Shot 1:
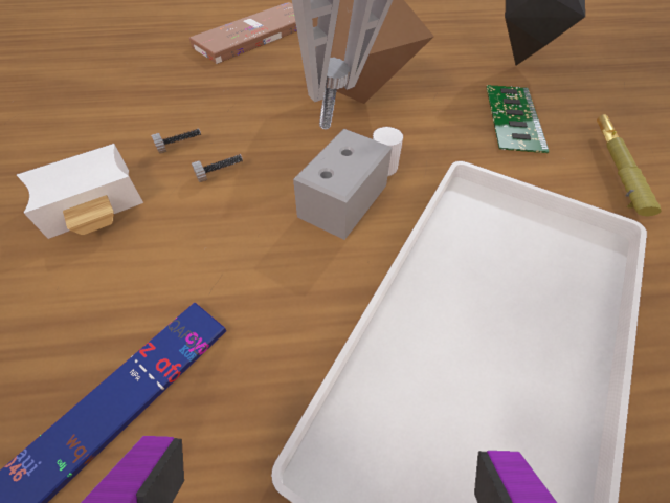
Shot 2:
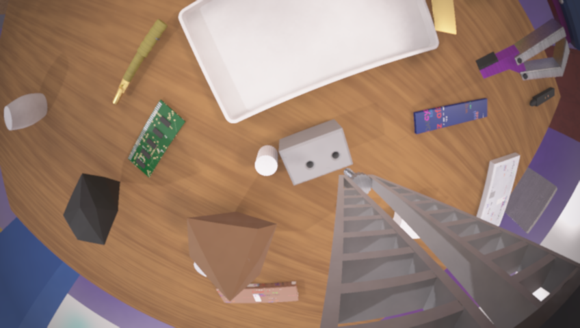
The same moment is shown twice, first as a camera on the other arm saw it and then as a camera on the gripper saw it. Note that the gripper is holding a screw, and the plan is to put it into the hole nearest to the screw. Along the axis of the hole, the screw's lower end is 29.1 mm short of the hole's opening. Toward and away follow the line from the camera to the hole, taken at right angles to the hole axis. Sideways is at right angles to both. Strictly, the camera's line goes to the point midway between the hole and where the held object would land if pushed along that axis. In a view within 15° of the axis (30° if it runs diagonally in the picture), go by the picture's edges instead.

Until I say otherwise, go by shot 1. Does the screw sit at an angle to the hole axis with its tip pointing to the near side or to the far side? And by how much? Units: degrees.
far side, 9.4°

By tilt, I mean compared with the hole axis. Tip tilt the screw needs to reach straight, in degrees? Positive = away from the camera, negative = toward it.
-9.4°

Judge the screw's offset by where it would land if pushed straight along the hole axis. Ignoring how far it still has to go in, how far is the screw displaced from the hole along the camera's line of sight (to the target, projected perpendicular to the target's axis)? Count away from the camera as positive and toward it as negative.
-2 mm

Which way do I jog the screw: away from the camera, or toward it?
away

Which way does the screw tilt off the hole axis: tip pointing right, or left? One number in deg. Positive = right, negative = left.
-7.6

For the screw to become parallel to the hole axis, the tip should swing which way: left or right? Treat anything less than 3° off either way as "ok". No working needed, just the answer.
right
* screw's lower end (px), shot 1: (324, 125)
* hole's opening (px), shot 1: (326, 173)
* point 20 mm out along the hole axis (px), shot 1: (325, 140)
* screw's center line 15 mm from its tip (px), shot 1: (329, 97)
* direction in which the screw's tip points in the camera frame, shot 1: [-0.14, 0.46, 0.88]
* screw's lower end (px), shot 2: (347, 171)
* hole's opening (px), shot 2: (336, 155)
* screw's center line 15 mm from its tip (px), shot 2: (353, 178)
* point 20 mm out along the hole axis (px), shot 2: (342, 167)
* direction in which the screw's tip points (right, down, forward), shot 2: [-0.01, -0.21, 0.98]
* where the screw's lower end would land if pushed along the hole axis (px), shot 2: (337, 154)
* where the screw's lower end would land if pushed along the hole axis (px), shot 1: (325, 175)

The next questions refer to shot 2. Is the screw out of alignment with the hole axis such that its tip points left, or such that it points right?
left

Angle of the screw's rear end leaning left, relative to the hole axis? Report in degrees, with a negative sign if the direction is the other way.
-5.7
